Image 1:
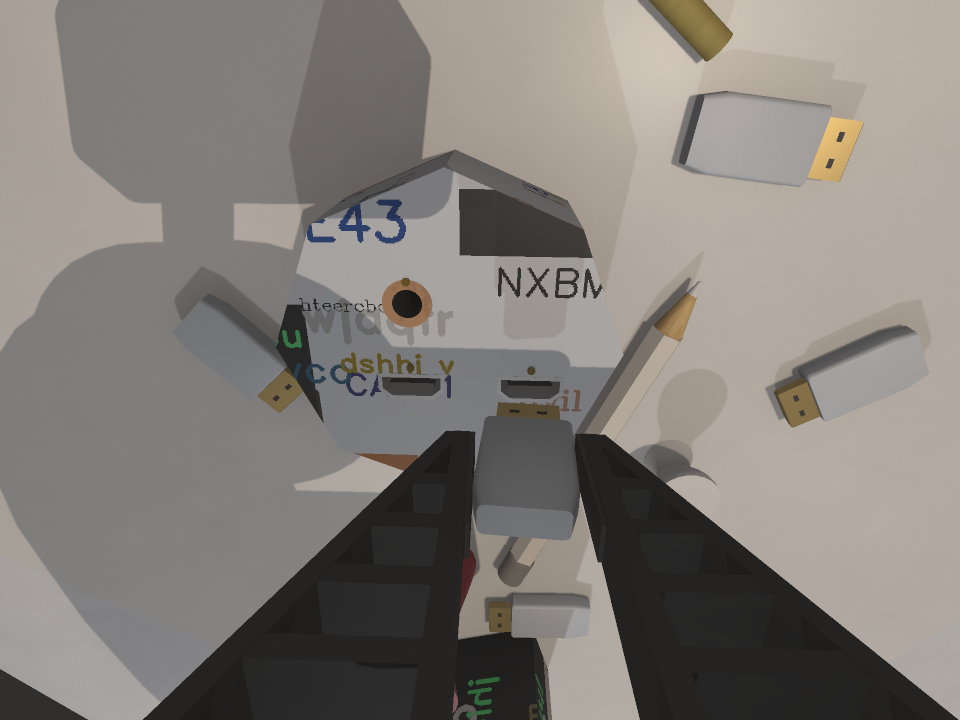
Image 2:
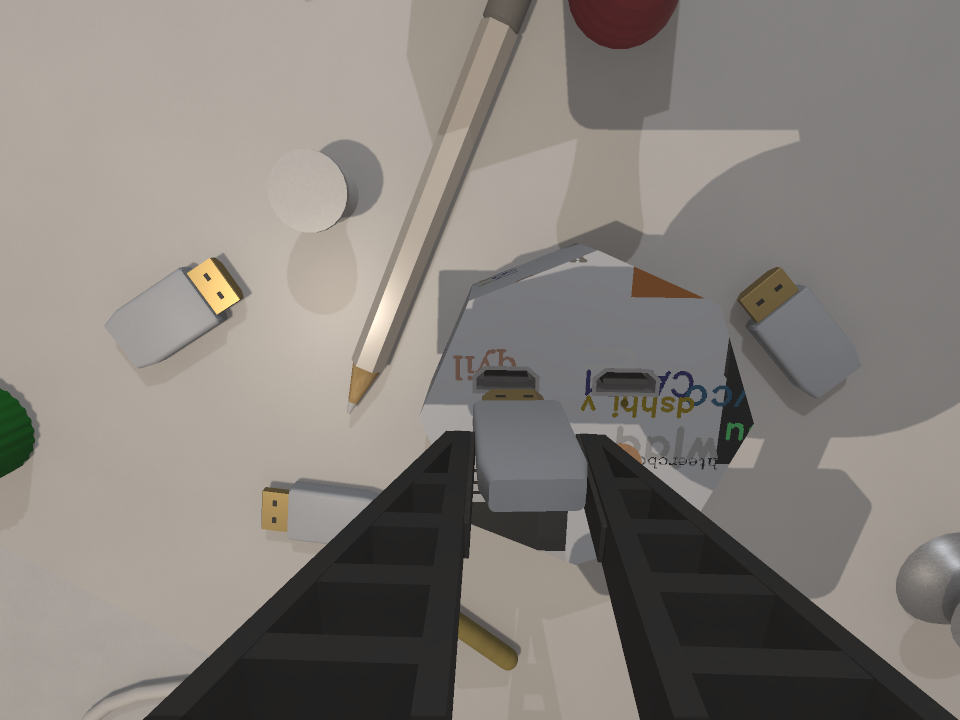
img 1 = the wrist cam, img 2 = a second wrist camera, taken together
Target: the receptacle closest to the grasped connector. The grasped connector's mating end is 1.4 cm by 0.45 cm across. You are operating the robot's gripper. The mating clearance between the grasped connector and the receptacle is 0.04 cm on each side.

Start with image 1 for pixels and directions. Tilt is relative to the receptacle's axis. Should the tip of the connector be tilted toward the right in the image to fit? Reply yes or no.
no
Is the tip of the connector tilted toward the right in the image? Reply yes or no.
yes
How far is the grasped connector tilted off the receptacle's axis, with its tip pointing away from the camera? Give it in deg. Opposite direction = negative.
5
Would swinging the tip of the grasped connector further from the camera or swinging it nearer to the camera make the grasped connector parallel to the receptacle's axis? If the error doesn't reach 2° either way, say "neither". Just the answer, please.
Nearer
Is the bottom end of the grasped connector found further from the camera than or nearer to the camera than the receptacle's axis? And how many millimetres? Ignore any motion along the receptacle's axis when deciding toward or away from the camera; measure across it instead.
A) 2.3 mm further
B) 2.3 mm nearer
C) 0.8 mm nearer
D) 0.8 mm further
C
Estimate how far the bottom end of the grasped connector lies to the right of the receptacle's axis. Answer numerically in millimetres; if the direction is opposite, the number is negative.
-1.0
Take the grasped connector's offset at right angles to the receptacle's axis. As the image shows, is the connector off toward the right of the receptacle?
No
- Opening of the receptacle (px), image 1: [530, 389]
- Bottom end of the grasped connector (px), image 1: [528, 412]
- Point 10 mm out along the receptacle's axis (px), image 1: [532, 411]
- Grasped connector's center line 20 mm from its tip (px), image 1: [526, 459]
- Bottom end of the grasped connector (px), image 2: [512, 397]
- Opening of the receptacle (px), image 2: [506, 380]
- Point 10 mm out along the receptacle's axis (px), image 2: [507, 392]
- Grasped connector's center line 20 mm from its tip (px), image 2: [522, 438]
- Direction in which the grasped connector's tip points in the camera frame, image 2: [-0.05, -0.34, 0.94]
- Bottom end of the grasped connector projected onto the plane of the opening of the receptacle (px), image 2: [510, 382]
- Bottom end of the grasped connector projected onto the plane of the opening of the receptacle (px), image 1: [526, 387]
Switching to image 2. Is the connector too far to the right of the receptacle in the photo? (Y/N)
Y
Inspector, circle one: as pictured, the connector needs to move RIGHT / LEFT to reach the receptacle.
Left
